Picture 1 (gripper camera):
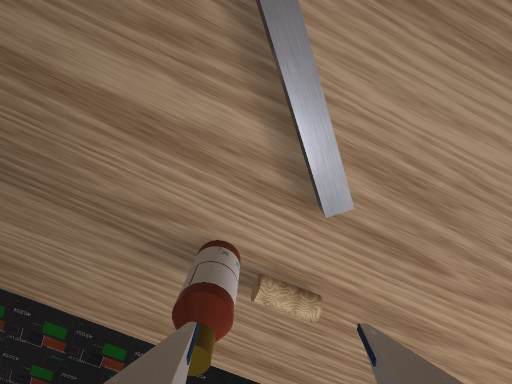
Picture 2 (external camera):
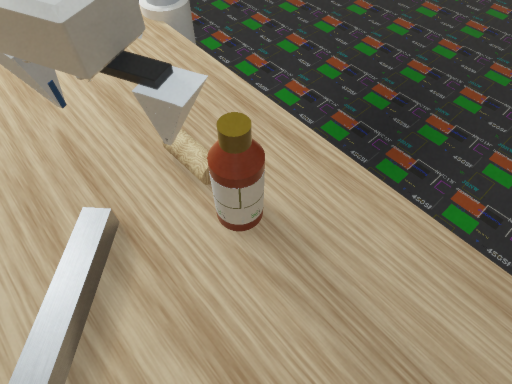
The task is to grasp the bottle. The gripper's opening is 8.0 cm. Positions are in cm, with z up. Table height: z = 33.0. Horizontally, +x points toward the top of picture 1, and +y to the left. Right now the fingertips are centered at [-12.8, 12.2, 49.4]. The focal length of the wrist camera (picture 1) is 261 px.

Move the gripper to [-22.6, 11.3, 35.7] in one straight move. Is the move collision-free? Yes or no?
No

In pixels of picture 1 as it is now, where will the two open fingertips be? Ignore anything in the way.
[239, 302] and [310, 302]

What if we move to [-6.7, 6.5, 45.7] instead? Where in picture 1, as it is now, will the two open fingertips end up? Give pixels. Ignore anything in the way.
[304, 190] and [444, 191]

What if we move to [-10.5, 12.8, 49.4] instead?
[183, 286] and [350, 287]

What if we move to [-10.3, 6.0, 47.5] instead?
[316, 261] and [462, 262]

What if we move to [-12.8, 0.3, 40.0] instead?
[362, 240] and [457, 241]

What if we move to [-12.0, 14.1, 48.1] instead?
[168, 294] and [315, 295]

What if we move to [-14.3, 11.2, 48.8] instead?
[221, 339] and [368, 340]

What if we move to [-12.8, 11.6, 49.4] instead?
[210, 325] and [368, 326]

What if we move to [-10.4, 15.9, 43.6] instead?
[161, 232] and [276, 232]
